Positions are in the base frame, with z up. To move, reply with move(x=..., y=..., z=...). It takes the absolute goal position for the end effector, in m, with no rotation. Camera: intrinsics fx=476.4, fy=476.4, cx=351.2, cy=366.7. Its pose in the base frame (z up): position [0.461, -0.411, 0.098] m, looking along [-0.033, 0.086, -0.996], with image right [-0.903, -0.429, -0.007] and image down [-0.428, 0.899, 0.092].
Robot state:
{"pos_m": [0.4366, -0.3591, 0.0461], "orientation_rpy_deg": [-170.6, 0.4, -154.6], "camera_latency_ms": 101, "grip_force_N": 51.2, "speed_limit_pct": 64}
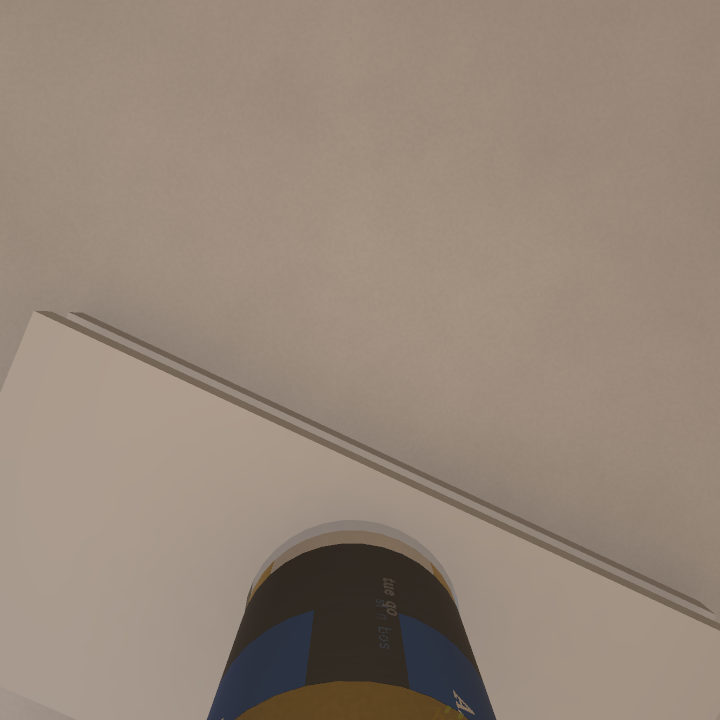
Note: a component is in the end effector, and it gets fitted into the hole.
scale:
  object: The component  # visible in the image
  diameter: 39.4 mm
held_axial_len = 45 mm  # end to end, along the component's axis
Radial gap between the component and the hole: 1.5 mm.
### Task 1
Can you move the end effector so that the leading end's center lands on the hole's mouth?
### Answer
move(x=0.4354, y=-0.3568, z=0.0420)

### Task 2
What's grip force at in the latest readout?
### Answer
51.2 N
